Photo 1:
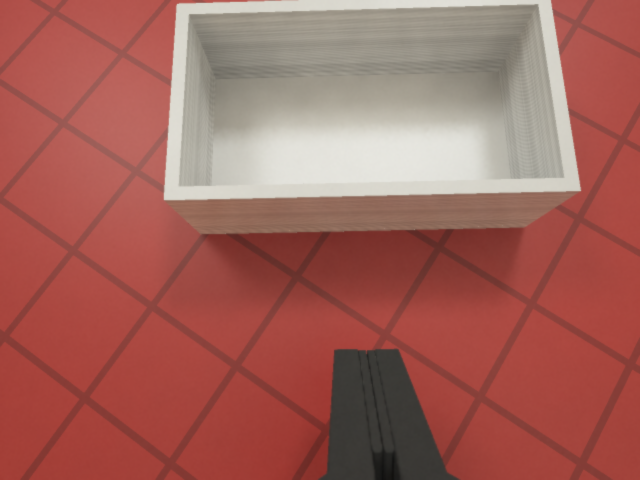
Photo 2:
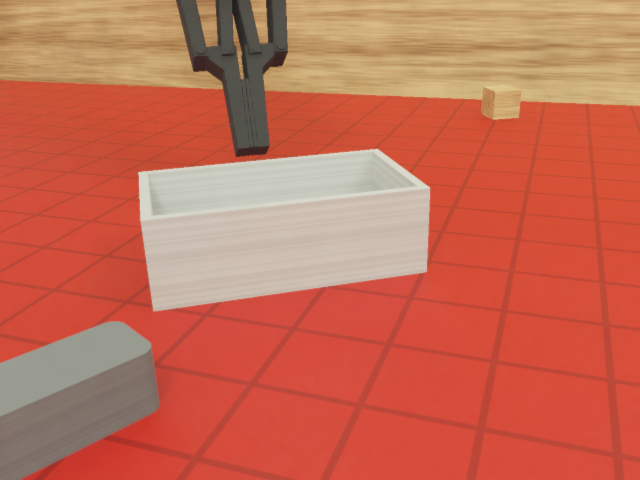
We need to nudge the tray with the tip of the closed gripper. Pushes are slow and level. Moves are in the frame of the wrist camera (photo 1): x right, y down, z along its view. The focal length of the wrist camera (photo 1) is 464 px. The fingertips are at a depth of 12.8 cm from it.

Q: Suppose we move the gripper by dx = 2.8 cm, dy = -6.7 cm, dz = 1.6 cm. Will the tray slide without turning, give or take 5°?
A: No

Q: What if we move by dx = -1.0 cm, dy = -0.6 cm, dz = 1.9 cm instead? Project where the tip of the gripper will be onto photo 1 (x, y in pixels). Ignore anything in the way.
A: (328, 343)

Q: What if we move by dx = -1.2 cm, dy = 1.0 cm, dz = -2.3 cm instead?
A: (324, 457)

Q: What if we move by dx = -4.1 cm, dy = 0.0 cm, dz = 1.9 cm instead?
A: (230, 361)
